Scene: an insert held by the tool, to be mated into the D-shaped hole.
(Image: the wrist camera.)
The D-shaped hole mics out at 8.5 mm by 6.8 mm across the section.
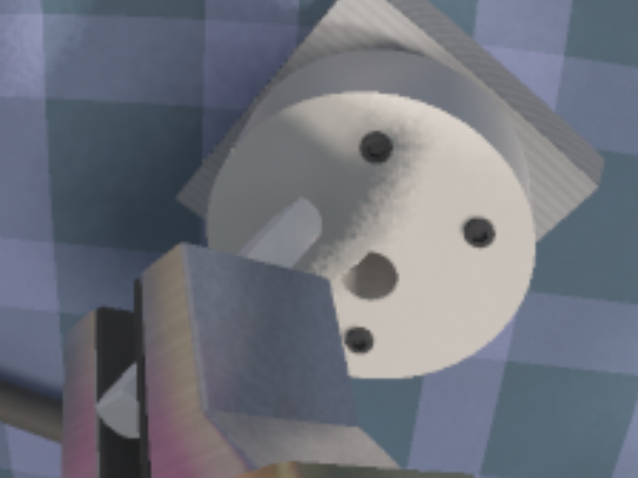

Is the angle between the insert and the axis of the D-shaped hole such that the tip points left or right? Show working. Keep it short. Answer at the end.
Tip at [298, 216]
30 mm back along its center line: [183, 343]
If it were straight, that would be at [252, 344]
The difference has a component of 69.2 px left
At about 8.66 px/mm, that's 69.2 / 8.66 = 8.0 mm
Its tail end leans asin(8.0 / 30) = 15° that way, so its tip points right
Answer: Right
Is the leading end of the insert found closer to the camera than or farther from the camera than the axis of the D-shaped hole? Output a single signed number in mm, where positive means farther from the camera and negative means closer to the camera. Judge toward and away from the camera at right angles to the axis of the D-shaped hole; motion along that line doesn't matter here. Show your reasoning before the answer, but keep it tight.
Tip at [298, 216], D-shaped hole at [368, 276]
Gap along the axis ≈ 2.0 mm
Pushed straight in, it lands at [301, 210]
Its miss has a component of 46.1 px closer to the camera
Scale that way ≈ 5.89 px/mm
Offset = 46.1 / 5.89 = 7.8 mm
Answer: -7.8
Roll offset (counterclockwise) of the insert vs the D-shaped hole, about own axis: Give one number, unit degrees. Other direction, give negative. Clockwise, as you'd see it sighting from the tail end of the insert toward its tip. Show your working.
Across its tip, its midline runs from [287, 203] to [310, 230]
Matched to the D-shaped hole, that would run from [285, 204] to [311, 229]
So it's rolled about 9° clockwise
Answer: -9
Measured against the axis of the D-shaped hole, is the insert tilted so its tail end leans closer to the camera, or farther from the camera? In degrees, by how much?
Farther, 7°
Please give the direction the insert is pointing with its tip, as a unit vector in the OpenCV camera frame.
[0.48, -0.58, 0.66]
